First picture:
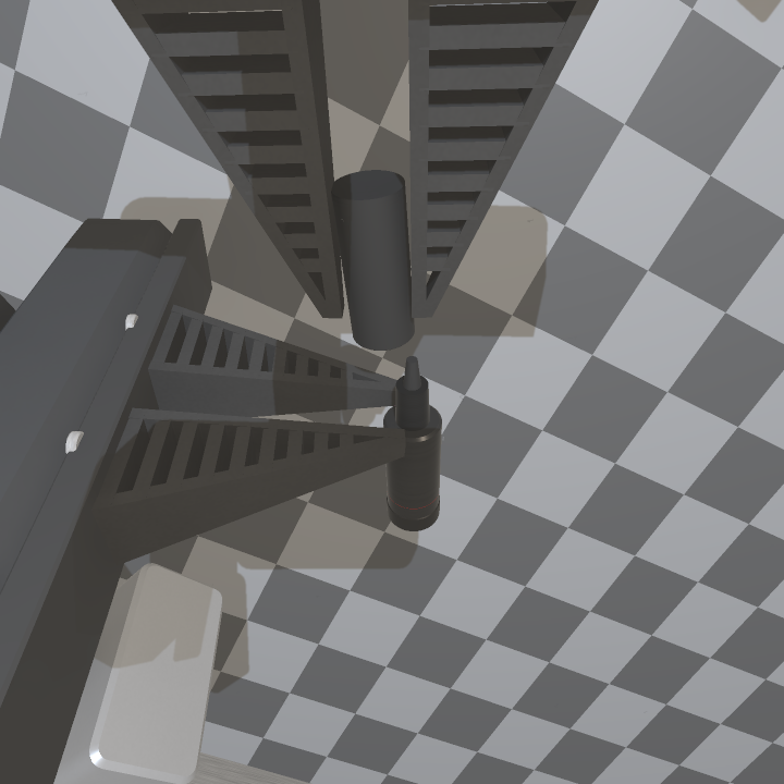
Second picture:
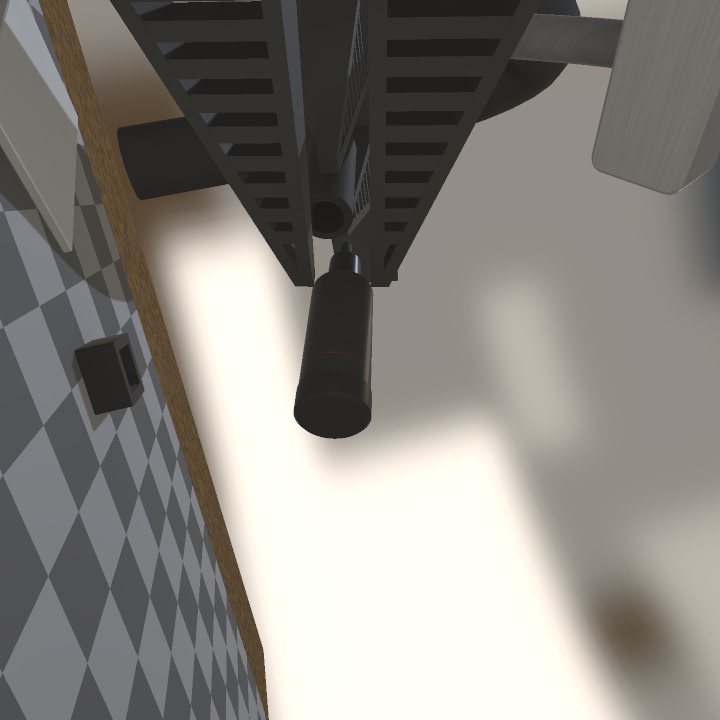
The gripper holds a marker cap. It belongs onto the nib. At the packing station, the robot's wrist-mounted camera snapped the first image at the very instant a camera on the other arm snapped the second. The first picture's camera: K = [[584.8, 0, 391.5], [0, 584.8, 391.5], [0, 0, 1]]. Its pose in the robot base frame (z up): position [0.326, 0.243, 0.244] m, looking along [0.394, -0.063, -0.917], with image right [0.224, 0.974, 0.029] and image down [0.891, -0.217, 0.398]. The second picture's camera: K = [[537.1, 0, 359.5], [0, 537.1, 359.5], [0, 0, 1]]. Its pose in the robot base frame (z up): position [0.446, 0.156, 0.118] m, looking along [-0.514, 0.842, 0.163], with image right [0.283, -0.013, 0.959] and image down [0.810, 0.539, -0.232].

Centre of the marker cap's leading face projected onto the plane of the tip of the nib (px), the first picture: (384, 346)

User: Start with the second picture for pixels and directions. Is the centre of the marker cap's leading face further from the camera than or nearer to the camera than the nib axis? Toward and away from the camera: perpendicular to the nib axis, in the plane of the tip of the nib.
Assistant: Nearer
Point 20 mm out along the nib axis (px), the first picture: (411, 264)

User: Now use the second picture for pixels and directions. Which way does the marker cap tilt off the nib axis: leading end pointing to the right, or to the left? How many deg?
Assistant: Right, 1°
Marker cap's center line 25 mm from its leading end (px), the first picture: (369, 206)
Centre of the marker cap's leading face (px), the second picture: (325, 217)
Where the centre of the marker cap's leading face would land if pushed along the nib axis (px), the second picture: (324, 226)
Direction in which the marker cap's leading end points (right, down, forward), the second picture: [-0.02, 0.77, -0.64]
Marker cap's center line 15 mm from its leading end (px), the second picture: (329, 179)
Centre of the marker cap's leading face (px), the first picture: (383, 332)
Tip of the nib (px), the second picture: (346, 245)

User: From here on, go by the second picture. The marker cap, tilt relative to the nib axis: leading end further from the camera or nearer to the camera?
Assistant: Further
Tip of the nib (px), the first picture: (411, 359)
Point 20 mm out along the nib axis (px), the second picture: (350, 197)

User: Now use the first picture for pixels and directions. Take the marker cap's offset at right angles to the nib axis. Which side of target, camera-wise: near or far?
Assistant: Far.

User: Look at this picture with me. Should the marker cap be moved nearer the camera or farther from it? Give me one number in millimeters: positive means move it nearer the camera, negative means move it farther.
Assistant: +4.3 mm

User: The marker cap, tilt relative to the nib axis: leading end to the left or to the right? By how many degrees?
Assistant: Right, 3°
